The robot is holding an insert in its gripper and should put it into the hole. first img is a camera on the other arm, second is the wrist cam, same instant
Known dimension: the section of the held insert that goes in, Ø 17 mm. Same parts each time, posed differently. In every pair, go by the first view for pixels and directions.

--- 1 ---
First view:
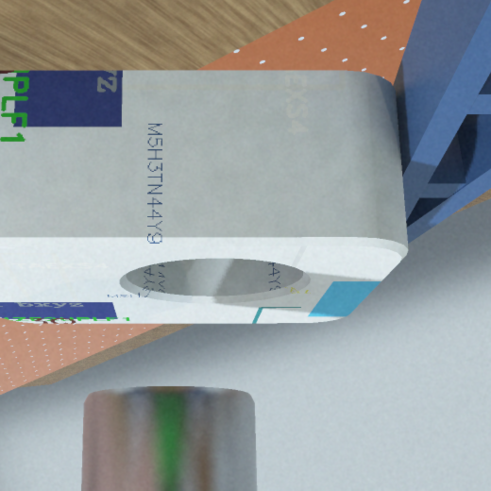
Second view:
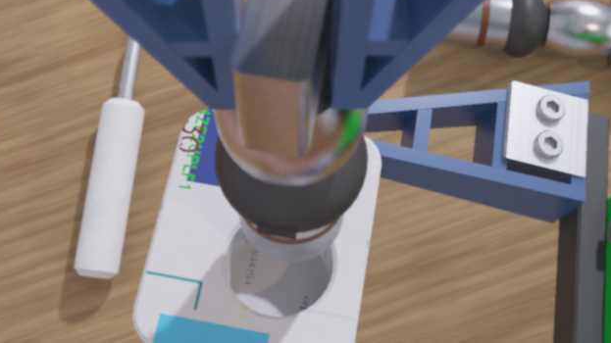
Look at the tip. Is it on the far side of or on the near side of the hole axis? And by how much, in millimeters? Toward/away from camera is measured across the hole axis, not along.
Near side, 1.3 mm
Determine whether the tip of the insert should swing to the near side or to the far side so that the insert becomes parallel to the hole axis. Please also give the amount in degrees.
0°
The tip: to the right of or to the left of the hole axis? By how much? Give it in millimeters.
Left, 4.7 mm
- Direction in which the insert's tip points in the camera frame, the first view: [0.00, -0.96, 0.29]
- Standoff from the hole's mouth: 11.8 mm

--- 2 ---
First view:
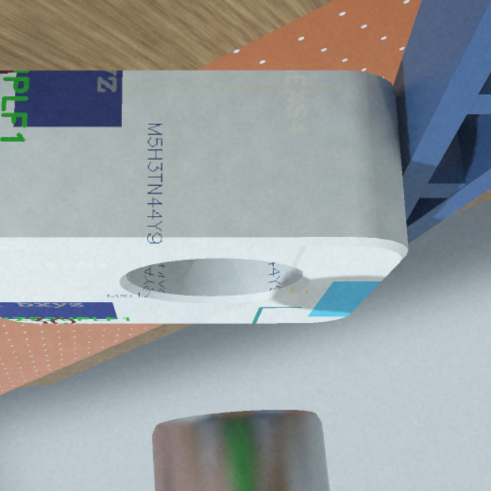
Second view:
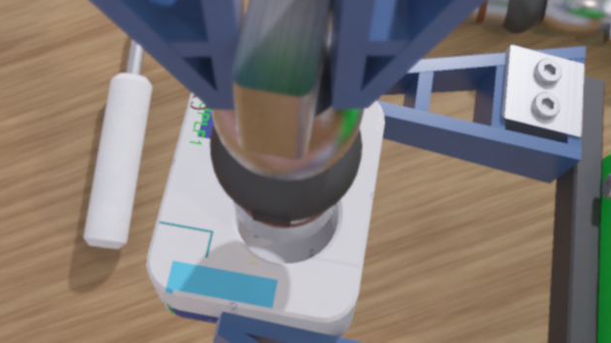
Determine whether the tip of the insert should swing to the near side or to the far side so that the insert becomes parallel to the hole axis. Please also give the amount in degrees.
Near side, 2°
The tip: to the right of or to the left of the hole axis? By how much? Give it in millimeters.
Right, 1.9 mm
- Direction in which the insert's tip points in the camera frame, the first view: [-0.07, -0.95, 0.32]
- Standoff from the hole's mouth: 14.2 mm

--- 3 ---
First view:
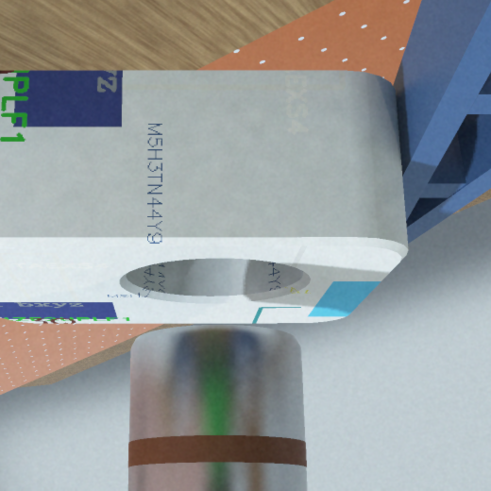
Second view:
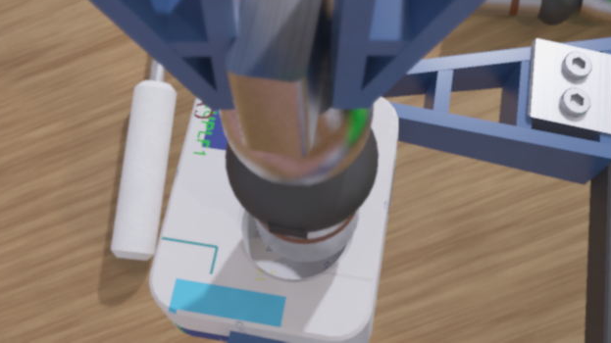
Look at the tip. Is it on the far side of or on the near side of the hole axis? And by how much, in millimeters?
Near side, 2.3 mm
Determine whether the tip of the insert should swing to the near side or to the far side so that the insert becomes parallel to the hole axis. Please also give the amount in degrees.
Near side, 1°
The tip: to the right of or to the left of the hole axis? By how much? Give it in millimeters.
0.0 mm
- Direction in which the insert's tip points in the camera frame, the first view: [0.00, -0.95, 0.31]
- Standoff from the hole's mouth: 6.6 mm
